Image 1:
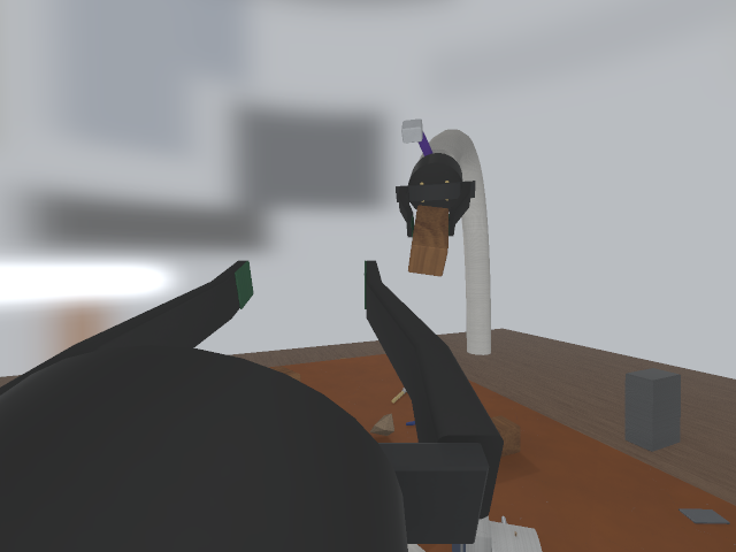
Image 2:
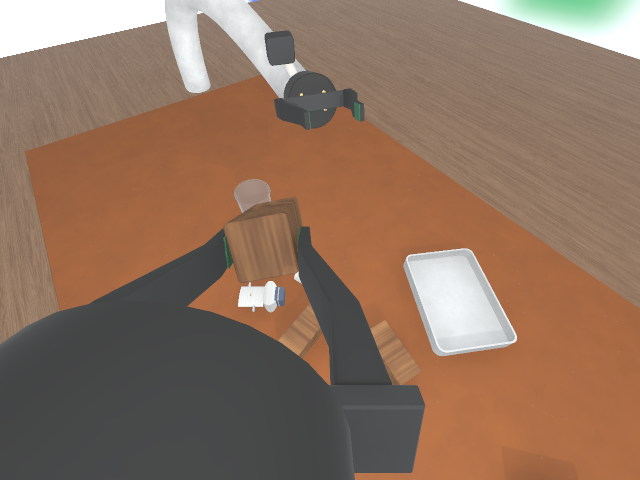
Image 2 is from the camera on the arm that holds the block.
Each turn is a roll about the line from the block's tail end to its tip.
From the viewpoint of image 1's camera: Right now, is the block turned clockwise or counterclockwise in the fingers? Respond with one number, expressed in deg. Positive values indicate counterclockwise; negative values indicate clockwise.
-11
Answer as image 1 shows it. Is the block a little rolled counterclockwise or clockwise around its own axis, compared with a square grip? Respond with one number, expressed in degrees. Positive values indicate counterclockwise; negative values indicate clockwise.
-11
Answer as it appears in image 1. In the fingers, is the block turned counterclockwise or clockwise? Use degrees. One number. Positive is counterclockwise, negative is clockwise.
-11
